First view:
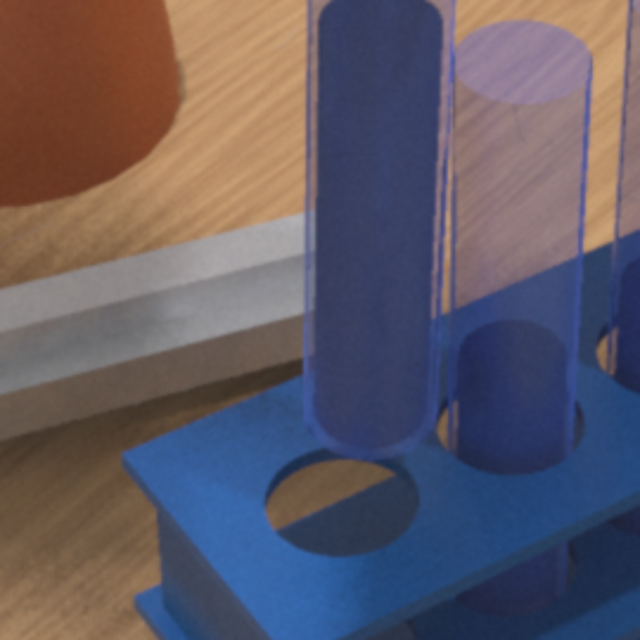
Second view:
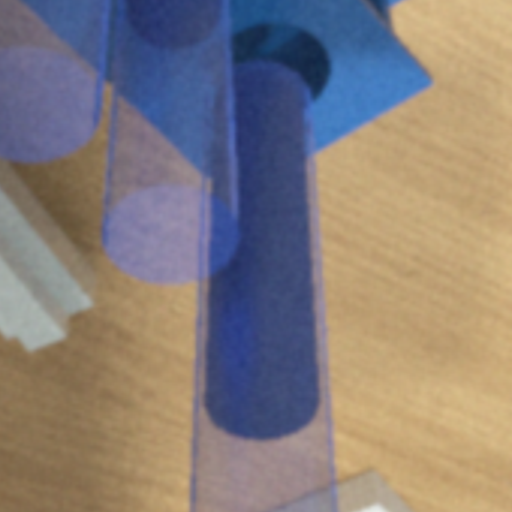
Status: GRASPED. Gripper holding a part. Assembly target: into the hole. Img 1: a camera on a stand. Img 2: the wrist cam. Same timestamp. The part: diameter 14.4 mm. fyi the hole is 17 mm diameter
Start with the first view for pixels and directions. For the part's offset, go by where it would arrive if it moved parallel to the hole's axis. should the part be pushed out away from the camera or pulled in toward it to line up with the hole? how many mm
pulled in toward the camera, 2 mm

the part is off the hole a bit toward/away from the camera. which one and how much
away, 2 mm

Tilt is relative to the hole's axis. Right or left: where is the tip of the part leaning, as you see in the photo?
left

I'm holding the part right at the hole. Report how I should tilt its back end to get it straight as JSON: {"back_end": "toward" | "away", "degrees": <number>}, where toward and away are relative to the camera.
{"back_end": "toward", "degrees": 2}

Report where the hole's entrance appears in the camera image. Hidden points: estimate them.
(342, 500)

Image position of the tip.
(370, 419)

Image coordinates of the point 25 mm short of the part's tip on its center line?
(375, 240)

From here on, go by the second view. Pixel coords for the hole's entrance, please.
(272, 70)

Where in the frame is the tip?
(258, 99)

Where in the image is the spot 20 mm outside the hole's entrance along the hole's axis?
(279, 163)

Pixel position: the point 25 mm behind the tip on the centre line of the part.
(259, 224)

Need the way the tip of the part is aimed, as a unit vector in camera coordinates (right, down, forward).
[-0.03, -0.55, 0.84]

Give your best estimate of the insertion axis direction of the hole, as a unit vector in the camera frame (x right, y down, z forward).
[-0.07, -0.57, 0.82]

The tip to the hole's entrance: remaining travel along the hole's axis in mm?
10 mm

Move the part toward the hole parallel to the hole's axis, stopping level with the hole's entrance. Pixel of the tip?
(255, 54)

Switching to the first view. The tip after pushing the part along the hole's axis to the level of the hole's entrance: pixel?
(370, 485)

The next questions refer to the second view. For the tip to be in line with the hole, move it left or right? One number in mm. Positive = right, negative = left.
2
